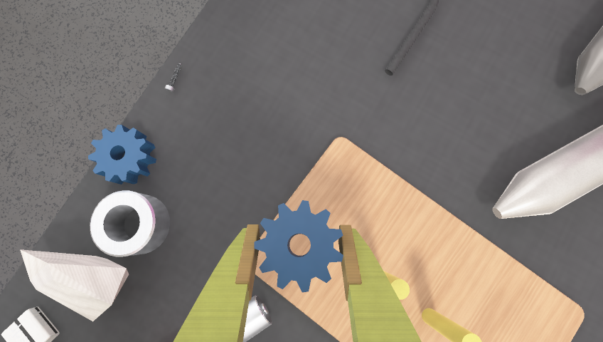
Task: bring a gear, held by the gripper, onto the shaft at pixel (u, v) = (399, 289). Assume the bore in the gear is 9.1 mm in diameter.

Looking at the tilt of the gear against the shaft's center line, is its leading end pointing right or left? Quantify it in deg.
Right, 1°
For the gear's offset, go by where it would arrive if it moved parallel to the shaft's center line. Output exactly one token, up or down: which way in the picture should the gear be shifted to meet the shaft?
down
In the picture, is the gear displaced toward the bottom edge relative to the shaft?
No
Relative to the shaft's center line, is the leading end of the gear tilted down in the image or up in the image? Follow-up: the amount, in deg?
Down, 1°
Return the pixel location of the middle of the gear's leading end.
[300, 244]
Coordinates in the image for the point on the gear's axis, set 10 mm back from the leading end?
[299, 245]
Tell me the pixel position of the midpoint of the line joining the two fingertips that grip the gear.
[299, 232]
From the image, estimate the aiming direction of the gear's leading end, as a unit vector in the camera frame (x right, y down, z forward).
[0.03, 0.19, 0.98]
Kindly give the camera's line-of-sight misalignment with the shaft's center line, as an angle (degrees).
17°
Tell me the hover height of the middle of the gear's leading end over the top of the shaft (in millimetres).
8.4 mm
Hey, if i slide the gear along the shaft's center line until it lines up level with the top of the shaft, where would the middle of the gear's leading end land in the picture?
[300, 244]
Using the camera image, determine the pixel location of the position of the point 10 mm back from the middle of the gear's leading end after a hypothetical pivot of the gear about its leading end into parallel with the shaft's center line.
[299, 245]
